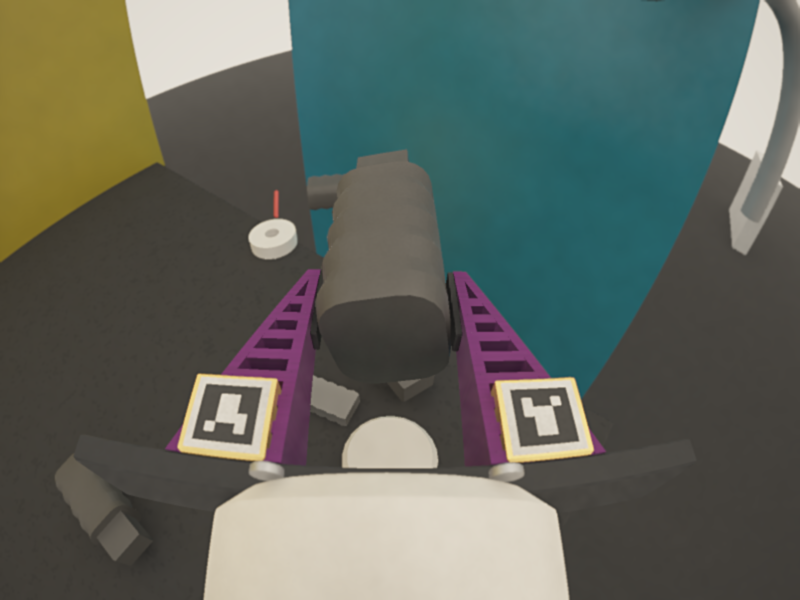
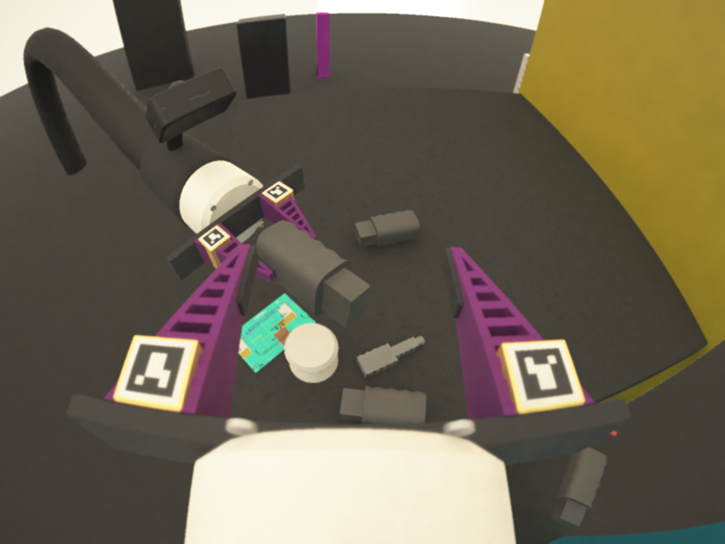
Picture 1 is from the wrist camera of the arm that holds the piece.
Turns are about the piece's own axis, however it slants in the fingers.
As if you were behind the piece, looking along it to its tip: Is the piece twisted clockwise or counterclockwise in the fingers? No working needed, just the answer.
Counterclockwise
